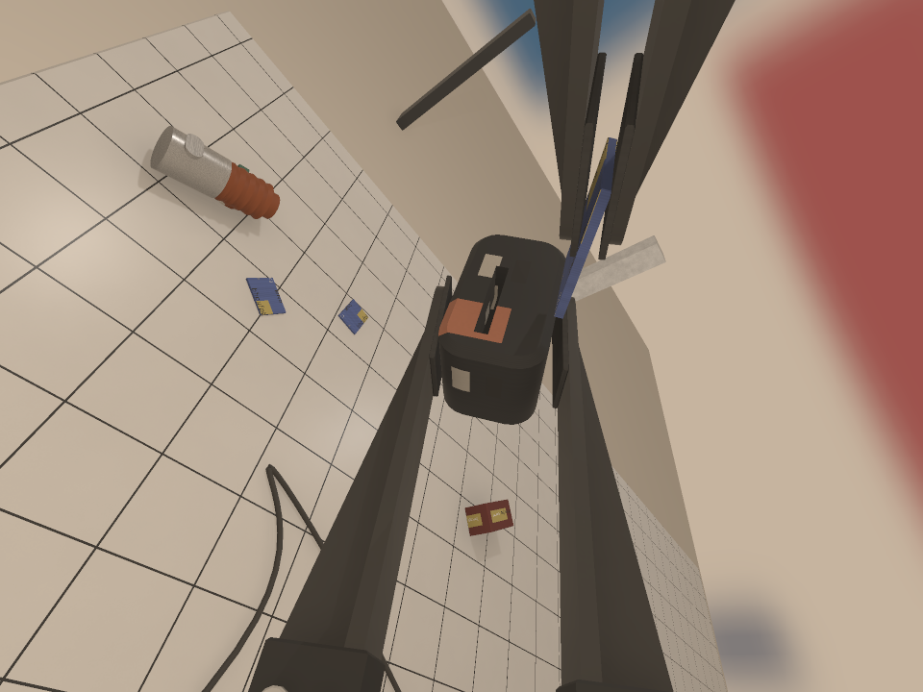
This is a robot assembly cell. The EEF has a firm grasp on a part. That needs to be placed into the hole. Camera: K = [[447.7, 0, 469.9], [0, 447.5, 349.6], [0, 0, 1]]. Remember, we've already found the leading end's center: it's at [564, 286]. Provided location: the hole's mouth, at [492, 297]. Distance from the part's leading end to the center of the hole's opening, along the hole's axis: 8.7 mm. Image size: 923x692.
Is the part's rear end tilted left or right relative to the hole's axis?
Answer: right
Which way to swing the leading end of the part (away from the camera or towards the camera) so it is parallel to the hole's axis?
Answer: away
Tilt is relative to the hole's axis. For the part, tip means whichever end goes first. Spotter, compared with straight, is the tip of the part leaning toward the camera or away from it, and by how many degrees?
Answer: Toward the camera, 5°
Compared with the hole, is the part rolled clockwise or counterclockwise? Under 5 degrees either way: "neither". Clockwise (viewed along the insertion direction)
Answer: neither
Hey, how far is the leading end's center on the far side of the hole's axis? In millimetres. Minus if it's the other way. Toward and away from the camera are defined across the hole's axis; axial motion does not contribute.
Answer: -1.5
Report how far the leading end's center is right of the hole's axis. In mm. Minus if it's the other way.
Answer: 17.9
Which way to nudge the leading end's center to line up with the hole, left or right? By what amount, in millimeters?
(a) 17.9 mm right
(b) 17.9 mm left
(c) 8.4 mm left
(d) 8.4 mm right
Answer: b
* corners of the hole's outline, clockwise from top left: [496, 265], [509, 268], [487, 334], [473, 331]
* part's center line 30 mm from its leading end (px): [606, 171]
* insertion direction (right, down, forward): [0.00, 0.61, 0.79]
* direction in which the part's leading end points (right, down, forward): [-0.12, 0.66, 0.74]
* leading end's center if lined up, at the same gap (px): [493, 273]
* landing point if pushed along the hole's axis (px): [558, 310]
